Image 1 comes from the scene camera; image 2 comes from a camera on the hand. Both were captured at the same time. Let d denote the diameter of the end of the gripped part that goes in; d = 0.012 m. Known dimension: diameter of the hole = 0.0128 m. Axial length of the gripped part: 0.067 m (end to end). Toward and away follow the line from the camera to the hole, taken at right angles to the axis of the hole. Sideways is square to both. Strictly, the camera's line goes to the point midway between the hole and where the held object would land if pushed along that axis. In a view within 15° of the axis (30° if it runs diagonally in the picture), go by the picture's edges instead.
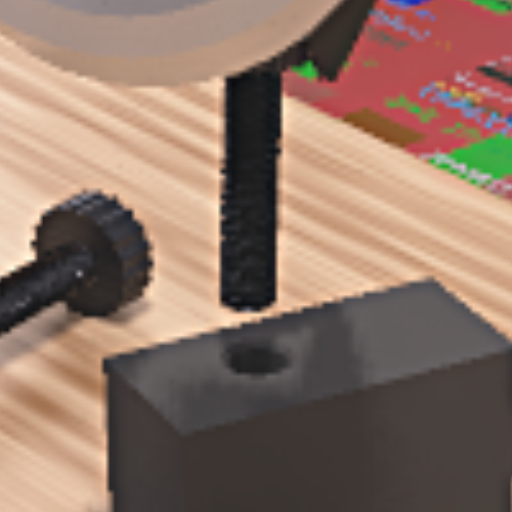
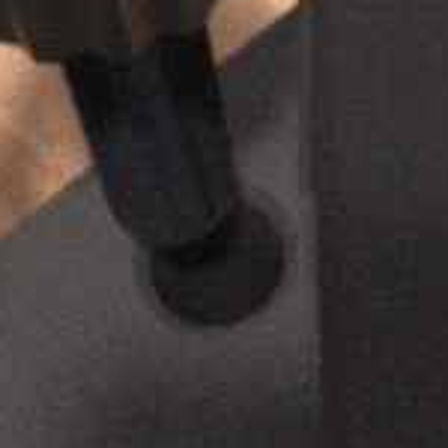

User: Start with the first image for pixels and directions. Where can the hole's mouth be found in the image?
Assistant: [258, 357]
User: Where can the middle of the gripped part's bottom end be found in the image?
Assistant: [247, 300]
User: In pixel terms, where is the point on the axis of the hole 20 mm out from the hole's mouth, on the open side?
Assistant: [256, 269]
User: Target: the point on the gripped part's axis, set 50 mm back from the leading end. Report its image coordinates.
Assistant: [253, 71]
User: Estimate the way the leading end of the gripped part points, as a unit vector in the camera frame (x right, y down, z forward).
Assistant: [-0.07, 0.84, 0.54]
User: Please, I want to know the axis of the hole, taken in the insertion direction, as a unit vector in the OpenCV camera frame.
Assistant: [-0.03, 0.84, 0.54]
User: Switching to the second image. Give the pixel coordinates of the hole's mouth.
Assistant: [215, 255]
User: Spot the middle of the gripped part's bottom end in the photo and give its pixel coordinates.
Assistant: [170, 183]
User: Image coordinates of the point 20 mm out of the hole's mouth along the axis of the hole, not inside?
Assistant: [187, 173]
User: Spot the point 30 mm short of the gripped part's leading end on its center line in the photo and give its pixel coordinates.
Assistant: [131, 36]
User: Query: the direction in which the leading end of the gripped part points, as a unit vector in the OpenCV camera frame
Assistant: [0.00, 0.51, 0.86]
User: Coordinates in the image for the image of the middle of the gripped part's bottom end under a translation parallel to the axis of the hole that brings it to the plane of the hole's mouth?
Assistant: [187, 229]
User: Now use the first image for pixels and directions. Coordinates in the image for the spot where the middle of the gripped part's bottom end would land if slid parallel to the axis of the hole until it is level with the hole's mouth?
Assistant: [248, 350]
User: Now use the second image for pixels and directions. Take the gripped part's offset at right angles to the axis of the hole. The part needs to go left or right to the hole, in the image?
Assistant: Right
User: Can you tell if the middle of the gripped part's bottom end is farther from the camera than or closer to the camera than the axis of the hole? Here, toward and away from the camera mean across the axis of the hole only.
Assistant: farther
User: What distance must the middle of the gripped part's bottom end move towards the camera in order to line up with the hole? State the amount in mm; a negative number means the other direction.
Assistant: +3.4
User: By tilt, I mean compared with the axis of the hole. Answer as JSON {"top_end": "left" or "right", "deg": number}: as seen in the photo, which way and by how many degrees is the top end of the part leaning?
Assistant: {"top_end": "right", "deg": 2}
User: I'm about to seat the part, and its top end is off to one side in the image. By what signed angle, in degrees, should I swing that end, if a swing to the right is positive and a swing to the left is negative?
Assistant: -2°
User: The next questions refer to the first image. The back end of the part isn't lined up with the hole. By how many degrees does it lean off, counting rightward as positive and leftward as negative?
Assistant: +2°
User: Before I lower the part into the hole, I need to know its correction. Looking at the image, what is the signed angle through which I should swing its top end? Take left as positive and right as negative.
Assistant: 2°
